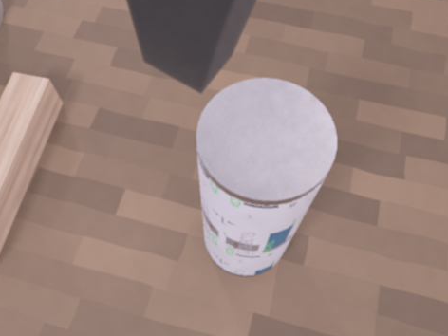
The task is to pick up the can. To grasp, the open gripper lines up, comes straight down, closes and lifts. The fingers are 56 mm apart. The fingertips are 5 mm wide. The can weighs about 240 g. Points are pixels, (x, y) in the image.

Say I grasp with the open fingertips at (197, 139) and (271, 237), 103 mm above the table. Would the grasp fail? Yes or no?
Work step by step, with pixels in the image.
Way in: clear.
The fingers overlap it by 31 mm from their tips.
Width at the pads: 51 mm
Once gripped, the pads press on it about 10° from head-on.
Weight: about 240 g
Center of mass: (252, 199), 14 mm horizontally from the middle of where it's gripped
The pads can hold that.
Answer: No
